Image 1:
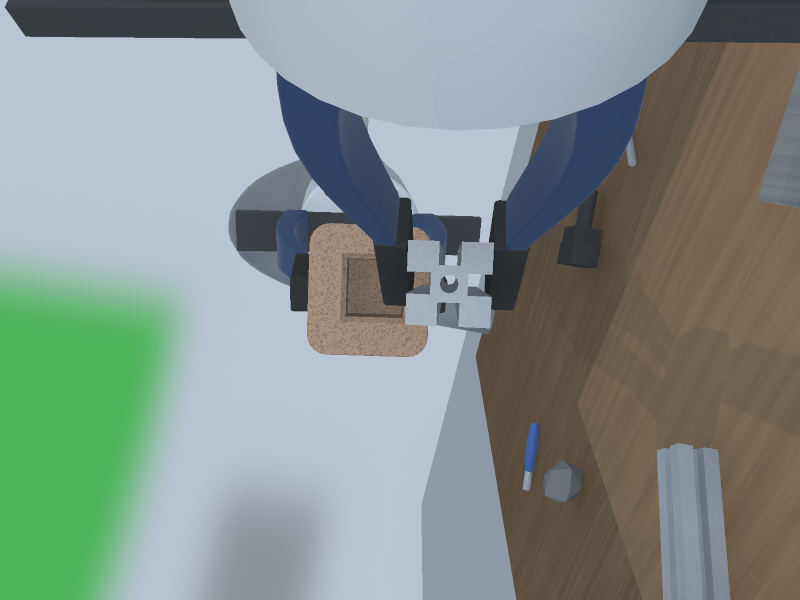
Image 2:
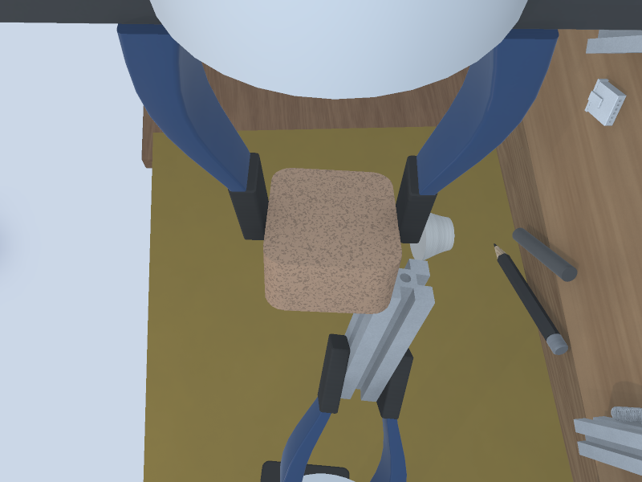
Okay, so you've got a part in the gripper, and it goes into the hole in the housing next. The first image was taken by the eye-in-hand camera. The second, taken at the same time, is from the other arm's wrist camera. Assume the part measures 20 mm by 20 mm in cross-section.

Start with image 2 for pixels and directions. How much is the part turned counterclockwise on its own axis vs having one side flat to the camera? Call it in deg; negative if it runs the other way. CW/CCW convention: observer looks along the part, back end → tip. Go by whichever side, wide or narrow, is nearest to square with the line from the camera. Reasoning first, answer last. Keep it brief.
Across its tip, its midline runs from (379, 274) to (431, 281)
Square to the camera, that would run from (381, 265) to (430, 290)
So it's rolled about 26° clockwise
Final answer: -26

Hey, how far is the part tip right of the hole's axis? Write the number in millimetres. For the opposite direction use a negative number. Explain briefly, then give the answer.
Tip at (405, 277), hole at (334, 262)
Gap along the axis ≈ 1.5 mm
Pushed straight in, it lands at (406, 275)
Its miss has a component of 73.0 px right
Scale that way ≈ 2.71 px/mm
Offset = 73.0 / 2.71 = 26.9 mm
Final answer: 26.9

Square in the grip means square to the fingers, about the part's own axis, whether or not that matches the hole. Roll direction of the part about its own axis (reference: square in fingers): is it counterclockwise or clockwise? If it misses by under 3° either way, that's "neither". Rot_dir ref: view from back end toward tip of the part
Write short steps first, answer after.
Across its tip, its midline runs from (379, 274) to (431, 281)
Square in the fingers, that would run from (379, 274) to (431, 281)
So it's rolled about 0°
Final answer: neither

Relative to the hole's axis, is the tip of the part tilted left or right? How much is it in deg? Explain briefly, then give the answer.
Tip at (405, 277)
50 mm back along its center line: (370, 348)
If it were straight, that would be at (385, 349)
The difference has a component of 14.5 px left
At about 2.28 px/mm, that's 14.5 / 2.28 = 6.4 mm
Its back end leans asin(6.4 / 50) = 7° that way, so its tip points right
Final answer: Right, 7°
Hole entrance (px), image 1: (375, 288)
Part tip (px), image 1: (449, 278)
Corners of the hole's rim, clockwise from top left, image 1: (347, 258), (406, 260), (403, 318), (345, 316)
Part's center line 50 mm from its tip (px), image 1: (449, 281)
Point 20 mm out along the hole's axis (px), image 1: (376, 290)
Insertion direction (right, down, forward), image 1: [-0.05, -0.05, 1.00]
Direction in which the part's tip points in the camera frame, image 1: [0.08, -0.05, 1.00]
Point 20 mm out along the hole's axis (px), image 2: (330, 295)
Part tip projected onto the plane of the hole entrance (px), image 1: (448, 278)

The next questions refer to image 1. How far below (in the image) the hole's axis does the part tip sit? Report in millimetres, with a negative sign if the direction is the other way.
-3.6
